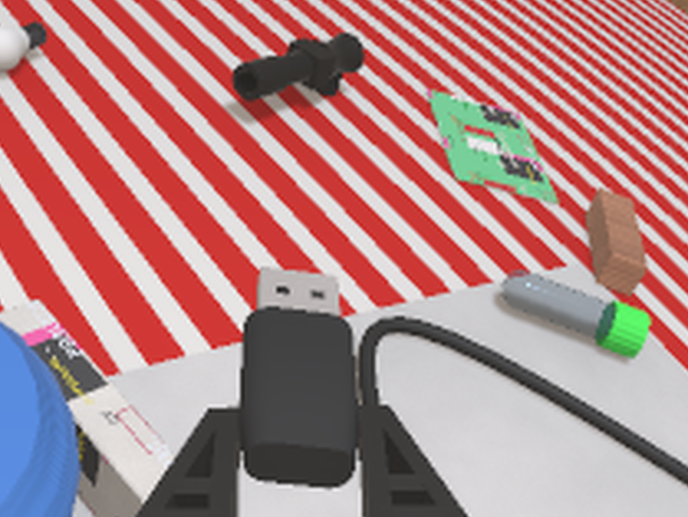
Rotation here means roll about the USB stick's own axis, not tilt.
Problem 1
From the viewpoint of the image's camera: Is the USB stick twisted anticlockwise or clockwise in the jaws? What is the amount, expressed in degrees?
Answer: 10° clockwise
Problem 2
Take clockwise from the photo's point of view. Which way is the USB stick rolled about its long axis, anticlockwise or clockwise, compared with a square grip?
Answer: clockwise
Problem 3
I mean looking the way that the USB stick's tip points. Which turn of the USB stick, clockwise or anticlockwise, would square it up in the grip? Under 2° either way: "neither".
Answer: anticlockwise
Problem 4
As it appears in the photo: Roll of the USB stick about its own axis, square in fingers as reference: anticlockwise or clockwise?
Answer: clockwise
